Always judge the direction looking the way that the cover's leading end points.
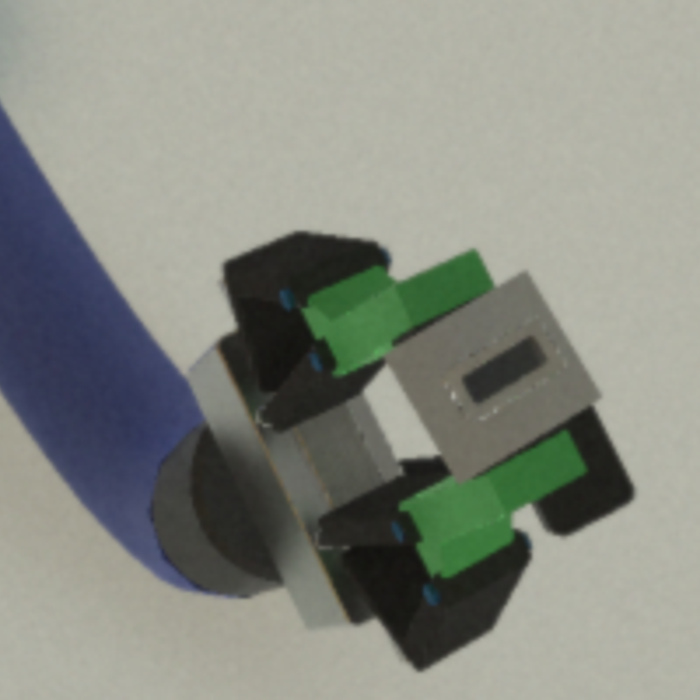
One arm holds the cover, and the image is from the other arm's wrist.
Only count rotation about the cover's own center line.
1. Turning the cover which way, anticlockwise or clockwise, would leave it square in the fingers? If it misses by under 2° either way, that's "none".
Anticlockwise
